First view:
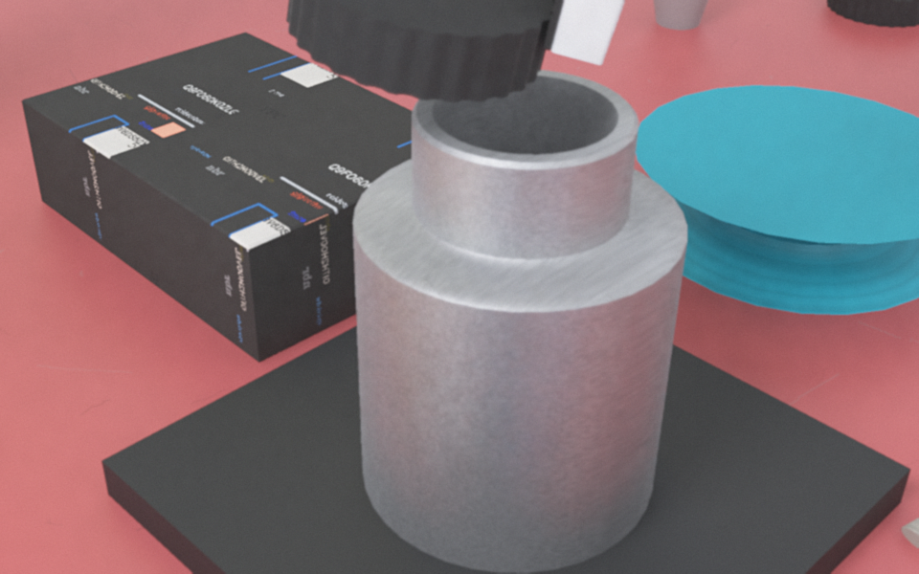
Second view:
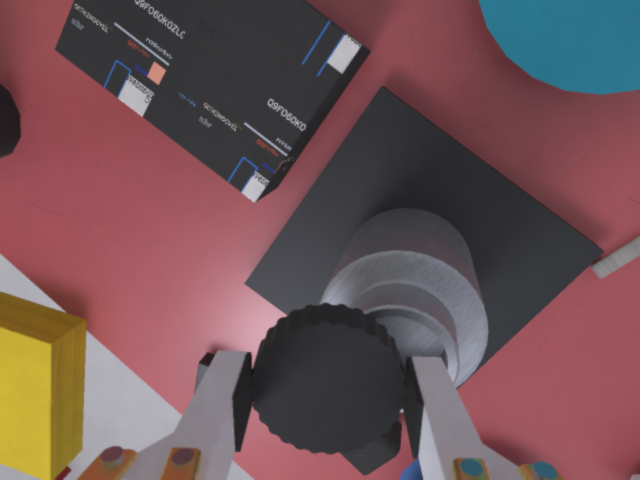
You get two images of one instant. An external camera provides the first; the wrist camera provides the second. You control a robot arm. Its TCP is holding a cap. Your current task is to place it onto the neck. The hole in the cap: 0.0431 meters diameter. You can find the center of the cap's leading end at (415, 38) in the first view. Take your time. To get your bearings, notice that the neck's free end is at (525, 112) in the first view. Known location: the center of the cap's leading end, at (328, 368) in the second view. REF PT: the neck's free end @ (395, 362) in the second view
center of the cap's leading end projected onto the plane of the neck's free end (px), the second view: (335, 349)
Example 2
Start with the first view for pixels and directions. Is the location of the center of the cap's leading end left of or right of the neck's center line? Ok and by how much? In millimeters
left, 20.5 mm
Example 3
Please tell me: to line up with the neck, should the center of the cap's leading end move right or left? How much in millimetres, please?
right, 20.5 mm
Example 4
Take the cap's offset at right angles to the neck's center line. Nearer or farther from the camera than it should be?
farther
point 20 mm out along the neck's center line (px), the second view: (391, 398)
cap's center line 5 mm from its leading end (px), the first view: (420, 13)
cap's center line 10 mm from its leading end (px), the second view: (327, 387)
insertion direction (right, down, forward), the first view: [-0.02, 0.83, 0.55]
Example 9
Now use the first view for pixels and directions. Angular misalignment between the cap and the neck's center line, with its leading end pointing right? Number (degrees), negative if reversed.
-10
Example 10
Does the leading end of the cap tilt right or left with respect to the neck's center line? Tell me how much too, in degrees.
left, 10 deg
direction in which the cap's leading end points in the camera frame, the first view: [-0.19, 0.79, 0.58]
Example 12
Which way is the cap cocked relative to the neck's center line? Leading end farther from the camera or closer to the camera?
farther
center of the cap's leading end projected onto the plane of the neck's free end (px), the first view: (416, 97)
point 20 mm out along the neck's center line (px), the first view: (530, 8)
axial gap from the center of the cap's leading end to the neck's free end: 11.7 mm
